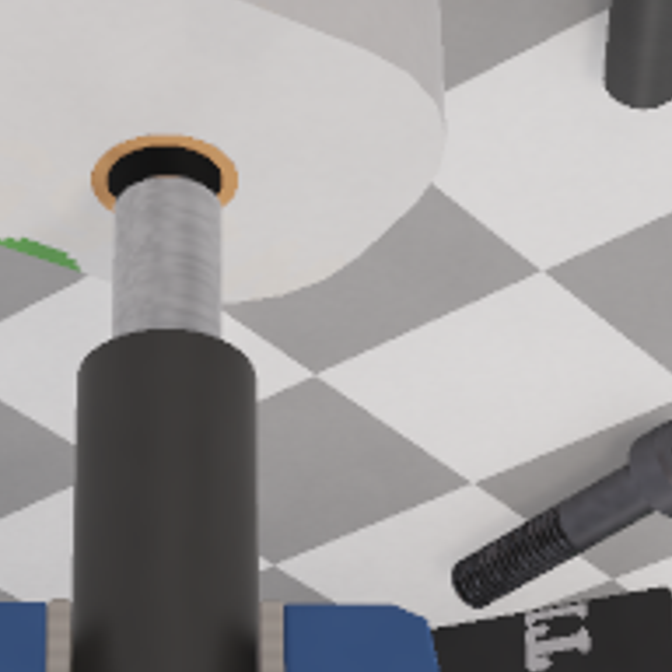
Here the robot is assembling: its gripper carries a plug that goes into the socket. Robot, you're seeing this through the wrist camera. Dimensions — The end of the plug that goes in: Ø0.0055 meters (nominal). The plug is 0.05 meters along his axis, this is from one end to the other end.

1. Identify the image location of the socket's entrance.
[164, 180]

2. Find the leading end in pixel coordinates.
[168, 198]

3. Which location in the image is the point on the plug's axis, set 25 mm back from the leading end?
[165, 630]

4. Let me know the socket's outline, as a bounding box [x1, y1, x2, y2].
[106, 144, 222, 215]

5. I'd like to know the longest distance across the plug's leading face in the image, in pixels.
75 px

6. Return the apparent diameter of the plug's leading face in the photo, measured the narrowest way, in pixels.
46 px

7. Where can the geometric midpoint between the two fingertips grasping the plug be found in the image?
[165, 624]

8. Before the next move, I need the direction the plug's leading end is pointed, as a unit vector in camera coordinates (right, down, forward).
[0.01, -0.89, 0.45]

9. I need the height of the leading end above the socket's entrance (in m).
0.0038 m

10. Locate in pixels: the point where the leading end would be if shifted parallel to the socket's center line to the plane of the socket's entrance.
[168, 138]

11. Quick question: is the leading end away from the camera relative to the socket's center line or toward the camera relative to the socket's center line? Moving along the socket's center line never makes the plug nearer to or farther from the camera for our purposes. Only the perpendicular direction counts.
toward

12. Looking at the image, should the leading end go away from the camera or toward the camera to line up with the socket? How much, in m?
away, 0.0035 m
